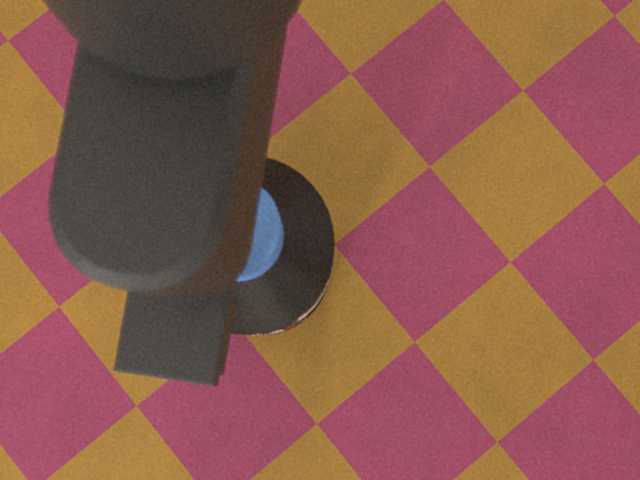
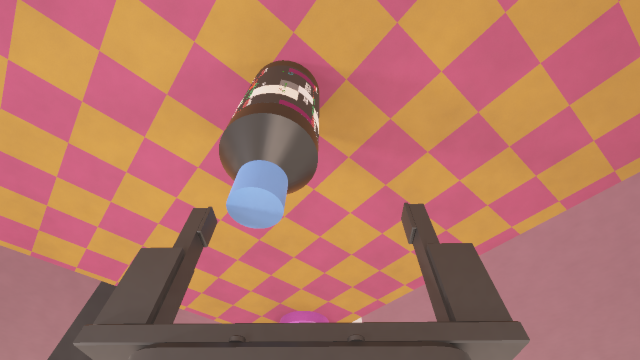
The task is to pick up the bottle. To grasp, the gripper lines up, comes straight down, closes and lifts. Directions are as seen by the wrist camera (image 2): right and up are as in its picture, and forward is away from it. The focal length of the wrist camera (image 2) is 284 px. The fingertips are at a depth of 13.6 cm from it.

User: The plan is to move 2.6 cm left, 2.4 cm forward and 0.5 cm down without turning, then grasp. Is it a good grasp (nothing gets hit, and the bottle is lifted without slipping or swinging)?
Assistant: No

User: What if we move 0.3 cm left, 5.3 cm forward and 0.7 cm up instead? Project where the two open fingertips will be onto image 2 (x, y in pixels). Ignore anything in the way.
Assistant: (240, 193) and (374, 190)

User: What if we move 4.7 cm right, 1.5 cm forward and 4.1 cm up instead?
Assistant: (312, 134) and (481, 130)

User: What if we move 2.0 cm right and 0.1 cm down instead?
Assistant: (255, 215) and (443, 211)

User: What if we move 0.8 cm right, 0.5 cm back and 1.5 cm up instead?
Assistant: (228, 182) and (423, 178)
